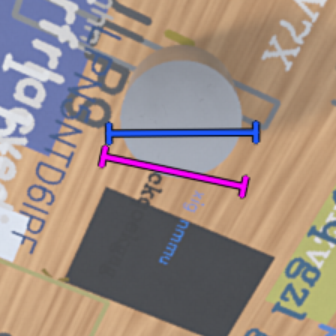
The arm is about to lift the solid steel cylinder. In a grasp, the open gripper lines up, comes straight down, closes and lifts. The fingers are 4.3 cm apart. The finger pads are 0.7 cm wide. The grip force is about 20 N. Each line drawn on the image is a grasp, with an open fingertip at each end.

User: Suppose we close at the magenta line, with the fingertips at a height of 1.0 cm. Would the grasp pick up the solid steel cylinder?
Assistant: No
